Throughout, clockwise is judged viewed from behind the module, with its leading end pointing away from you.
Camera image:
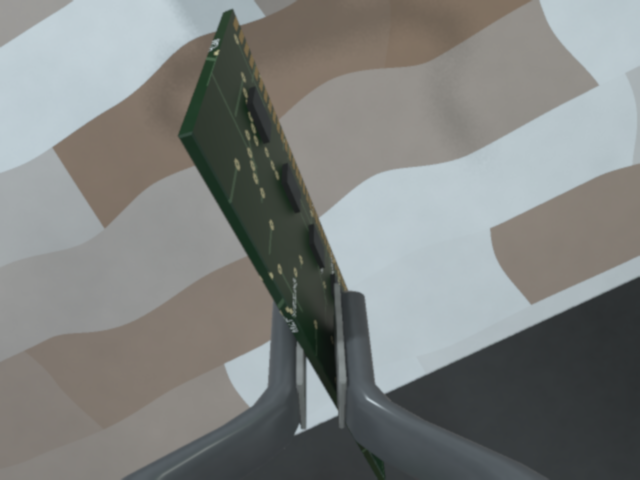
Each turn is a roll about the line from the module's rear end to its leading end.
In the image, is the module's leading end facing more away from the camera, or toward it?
away
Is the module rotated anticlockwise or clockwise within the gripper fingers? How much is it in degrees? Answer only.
anticlockwise, 16°
